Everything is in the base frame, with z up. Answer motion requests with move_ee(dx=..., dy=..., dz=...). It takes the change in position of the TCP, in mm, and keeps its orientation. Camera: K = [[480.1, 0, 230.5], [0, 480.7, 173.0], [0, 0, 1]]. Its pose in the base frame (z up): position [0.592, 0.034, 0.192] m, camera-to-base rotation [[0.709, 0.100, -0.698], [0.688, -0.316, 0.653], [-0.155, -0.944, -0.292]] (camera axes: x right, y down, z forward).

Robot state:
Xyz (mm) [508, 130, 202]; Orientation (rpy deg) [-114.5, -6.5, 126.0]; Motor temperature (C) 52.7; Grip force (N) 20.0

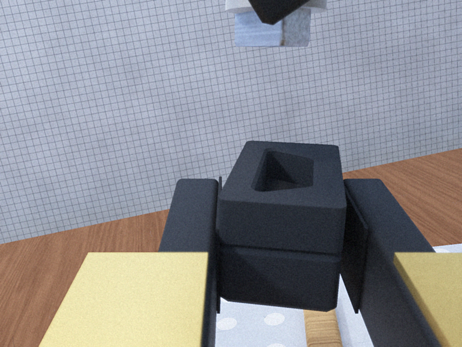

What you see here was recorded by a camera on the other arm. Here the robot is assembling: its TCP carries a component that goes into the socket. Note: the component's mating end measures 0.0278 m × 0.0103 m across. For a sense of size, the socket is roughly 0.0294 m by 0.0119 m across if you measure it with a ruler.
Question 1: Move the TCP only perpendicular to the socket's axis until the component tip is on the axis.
move_ee(dx=15, dy=-12, dz=-1)
